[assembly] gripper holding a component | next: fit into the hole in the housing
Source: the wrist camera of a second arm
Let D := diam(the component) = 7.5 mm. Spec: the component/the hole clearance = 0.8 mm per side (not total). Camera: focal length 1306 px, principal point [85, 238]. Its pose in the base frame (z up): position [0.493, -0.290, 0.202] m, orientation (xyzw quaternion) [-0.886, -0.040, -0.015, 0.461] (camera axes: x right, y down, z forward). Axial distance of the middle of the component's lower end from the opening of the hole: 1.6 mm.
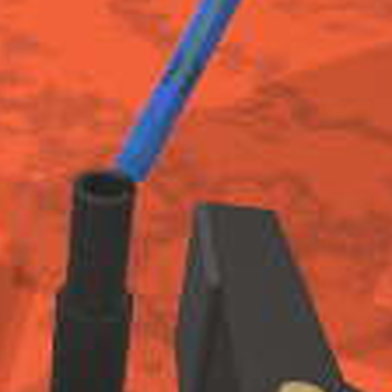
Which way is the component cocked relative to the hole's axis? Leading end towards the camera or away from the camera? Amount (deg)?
Towards, 23°
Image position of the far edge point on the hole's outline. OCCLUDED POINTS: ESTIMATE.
[105, 173]
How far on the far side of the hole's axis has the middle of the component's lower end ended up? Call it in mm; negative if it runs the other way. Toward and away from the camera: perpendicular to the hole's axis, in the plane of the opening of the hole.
+1.5
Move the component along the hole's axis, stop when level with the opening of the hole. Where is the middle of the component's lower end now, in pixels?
[126, 182]
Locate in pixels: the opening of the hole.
[104, 184]
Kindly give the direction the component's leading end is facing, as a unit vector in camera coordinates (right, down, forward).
[-0.46, 0.87, 0.20]
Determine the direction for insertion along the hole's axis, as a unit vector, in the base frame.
[0.00, 0.00, -1.00]
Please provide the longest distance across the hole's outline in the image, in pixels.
44 px
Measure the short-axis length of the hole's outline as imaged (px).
24 px
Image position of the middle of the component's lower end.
[127, 176]
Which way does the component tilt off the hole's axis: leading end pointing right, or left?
Left
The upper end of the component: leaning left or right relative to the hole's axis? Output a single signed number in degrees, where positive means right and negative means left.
+22
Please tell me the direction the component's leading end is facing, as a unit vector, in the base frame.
[-0.39, -0.36, -0.85]
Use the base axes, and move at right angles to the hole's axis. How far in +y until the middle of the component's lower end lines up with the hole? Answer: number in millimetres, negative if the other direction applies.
-1.5
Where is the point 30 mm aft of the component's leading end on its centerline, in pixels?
[197, 44]
